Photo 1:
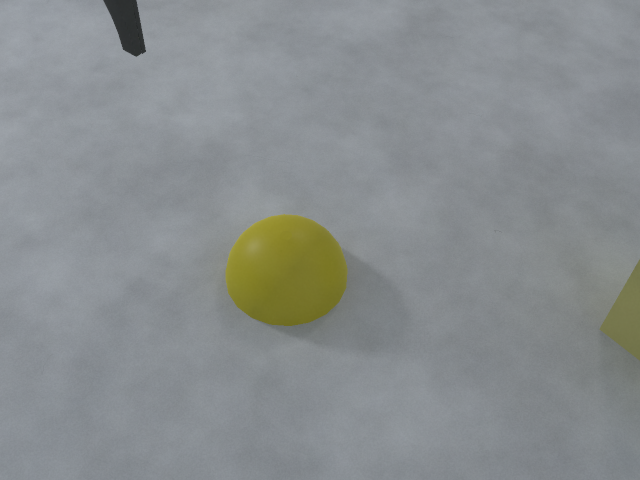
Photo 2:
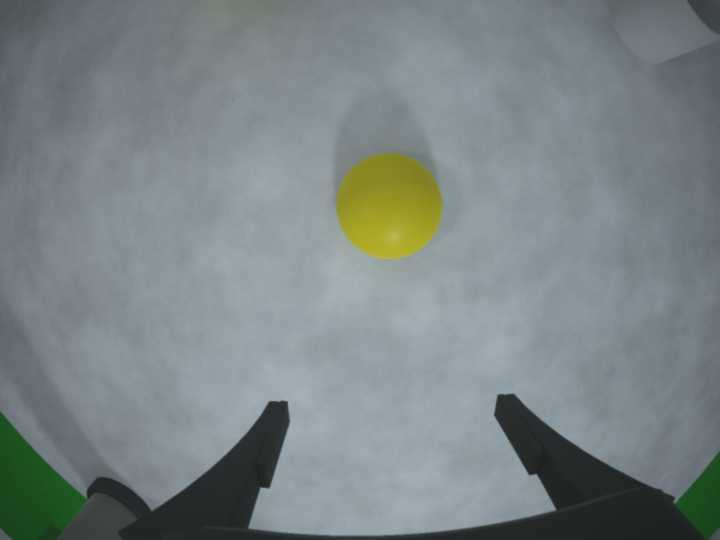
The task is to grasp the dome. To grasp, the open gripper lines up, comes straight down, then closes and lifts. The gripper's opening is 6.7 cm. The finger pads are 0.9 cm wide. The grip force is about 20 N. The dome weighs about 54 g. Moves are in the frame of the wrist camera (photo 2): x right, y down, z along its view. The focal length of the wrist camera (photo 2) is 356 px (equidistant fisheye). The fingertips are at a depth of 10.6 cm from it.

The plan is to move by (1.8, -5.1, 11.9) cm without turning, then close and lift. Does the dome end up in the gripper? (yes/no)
no

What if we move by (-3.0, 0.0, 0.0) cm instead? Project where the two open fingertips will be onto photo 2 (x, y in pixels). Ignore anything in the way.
(204, 404) and (406, 410)

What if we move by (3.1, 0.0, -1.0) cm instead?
(390, 426) and (589, 403)

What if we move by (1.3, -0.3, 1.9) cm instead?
(332, 385) and (509, 377)

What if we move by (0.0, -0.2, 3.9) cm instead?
(306, 372) and (463, 368)
